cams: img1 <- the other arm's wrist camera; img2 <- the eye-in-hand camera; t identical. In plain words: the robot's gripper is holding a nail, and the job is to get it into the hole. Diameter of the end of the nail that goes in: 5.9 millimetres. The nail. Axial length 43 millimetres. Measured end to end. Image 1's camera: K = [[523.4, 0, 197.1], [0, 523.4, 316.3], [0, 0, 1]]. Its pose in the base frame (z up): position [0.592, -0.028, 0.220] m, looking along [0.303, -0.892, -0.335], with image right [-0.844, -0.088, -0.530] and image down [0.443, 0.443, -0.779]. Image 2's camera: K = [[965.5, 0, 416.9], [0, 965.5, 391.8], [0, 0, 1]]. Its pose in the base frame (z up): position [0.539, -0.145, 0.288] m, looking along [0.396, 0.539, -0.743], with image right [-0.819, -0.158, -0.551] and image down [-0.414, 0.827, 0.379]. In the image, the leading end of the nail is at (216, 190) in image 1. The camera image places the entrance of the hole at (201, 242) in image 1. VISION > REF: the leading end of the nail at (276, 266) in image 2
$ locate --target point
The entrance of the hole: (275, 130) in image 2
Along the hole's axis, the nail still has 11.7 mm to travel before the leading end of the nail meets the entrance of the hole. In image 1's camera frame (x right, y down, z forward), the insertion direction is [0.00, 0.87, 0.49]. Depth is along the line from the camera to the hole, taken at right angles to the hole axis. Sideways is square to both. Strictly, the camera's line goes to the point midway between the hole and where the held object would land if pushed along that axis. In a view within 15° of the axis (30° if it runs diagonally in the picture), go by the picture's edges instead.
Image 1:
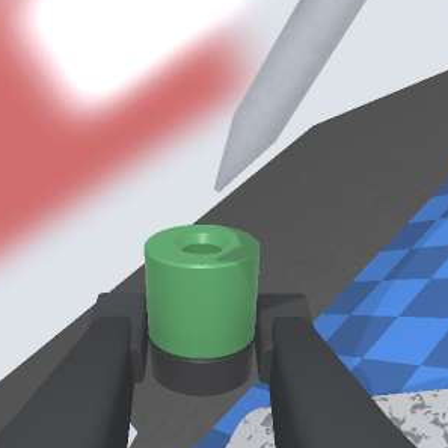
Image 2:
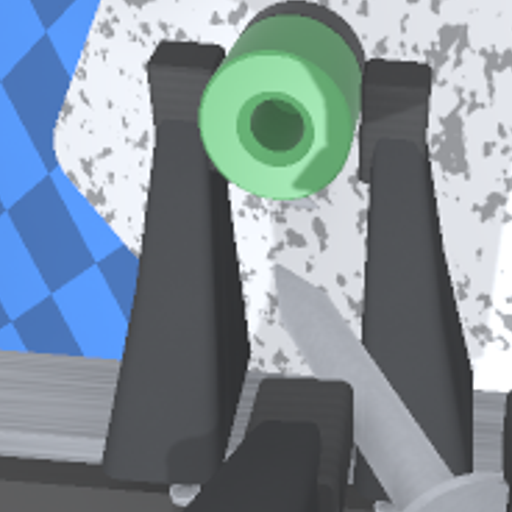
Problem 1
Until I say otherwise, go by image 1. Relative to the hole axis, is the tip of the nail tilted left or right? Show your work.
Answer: Tip at (216, 190)
20 mm back along its center line: (311, 35)
If it were straight, that would be at (220, 7)
The difference has a component of 91.1 px right
At about 9.29 px/mm, that's 91.1 / 9.29 = 9.8 mm
Its rear end leans asin(9.8 / 20) = 29° that way, so its tip points left
Final answer: left
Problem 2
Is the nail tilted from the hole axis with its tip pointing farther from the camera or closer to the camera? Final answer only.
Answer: farther
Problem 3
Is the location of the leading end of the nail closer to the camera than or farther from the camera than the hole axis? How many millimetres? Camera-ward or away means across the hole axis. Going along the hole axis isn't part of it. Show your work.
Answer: Image 1: tip at (216, 190), hole at (201, 242)
Image 2: tip at (276, 266), hole at (275, 130)
Let g be the gap along the axis, d the offset away from image 1's camera, and s the offset to the right in image 1
s ≈ 2.0 mm
In image 1 it looks 6.6 mm out along the axis: 0.93 g + 0.36 d = 6.6
In image 2 it looks 13.9 mm out along the axis: 0.39 g - 0.86 d - 0.34 s = 13.9
Solving: g = 11.6 mm, d = -11.7 mm
Final answer: closer, 11.7 mm
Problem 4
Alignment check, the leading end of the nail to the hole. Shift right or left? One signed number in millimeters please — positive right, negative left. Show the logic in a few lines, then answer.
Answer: Tip at (216, 190), hole at (201, 242)
Gap along the axis ≈ 11.7 mm
Pushed straight in, it lands at (215, 274)
Its miss has a component of 13.7 px right
Scale that way ≈ 6.77 px/mm
Offset = 13.7 / 6.77 = 2.0 mm
Final answer: -2.0
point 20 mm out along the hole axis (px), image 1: (202, 107)
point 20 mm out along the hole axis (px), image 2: (244, 201)
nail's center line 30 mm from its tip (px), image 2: (388, 436)
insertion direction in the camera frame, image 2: [0.04, -0.58, 0.81]
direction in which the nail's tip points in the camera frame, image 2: [-0.45, -0.63, 0.64]
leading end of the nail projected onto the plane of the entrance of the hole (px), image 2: (291, 222)
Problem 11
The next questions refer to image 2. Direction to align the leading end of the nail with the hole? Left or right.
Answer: left
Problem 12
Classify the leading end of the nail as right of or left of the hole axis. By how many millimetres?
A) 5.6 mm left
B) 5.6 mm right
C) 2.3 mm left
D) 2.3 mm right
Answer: B
